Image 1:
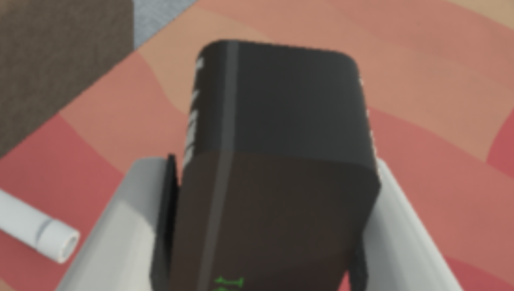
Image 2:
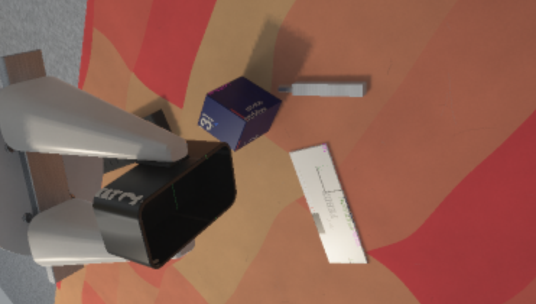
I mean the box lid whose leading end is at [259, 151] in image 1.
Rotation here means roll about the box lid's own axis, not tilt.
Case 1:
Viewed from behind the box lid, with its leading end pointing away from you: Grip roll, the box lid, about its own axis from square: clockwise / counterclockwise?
clockwise

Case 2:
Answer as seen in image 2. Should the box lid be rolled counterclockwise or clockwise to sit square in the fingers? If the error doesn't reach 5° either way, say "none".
clockwise

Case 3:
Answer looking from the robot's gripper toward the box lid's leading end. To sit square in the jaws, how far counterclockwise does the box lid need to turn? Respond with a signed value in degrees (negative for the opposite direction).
8.5
